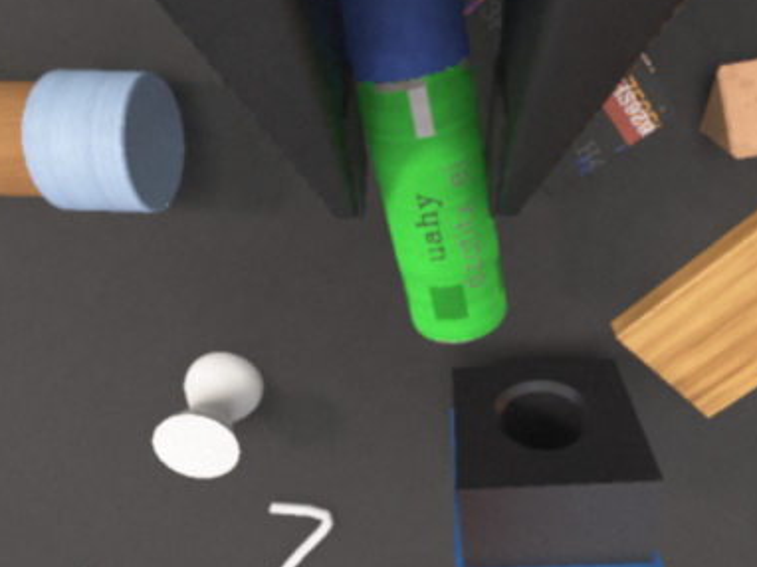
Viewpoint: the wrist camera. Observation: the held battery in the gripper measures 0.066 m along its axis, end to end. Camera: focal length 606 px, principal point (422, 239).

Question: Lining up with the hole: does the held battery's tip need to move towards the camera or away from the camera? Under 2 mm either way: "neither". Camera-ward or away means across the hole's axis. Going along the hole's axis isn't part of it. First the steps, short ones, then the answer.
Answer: Tip at (459, 311), hole at (542, 413)
Gap along the axis ≈ 37.3 mm
Pushed straight in, it lands at (469, 450)
Its miss has a component of 37.5 px towards the camera
Scale that way ≈ 3.23 px/mm
Offset = 37.5 / 3.23 = 11.6 mm
Answer: away

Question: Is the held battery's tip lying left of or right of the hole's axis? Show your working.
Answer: Tip at (459, 311), hole at (542, 413)
Gap along the axis ≈ 37.3 mm
Pushed straight in, it lands at (469, 450)
Its miss has a component of 74.2 px left
Scale that way ≈ 4.39 px/mm
Offset = 74.2 / 4.39 = 16.9 mm
Answer: left

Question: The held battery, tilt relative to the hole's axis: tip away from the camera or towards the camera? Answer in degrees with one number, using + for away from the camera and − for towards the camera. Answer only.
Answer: 6

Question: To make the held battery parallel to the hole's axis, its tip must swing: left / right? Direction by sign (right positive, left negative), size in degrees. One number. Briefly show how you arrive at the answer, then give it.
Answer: Tip at (459, 311)
50 mm back along its center line: (409, 58)
If it were straight, that would be at (439, 47)
The difference has a component of 27.2 px left
At about 6.44 px/mm, that's 27.2 / 6.44 = 4.2 mm
Its rear end leans asin(4.2 / 50) = 5° that way, so its tip points right
Answer: -5
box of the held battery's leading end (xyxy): [413, 282, 506, 343]
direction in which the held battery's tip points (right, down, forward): [0.18, 0.83, 0.53]
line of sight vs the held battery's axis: 50°
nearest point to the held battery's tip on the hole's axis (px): (542, 278)
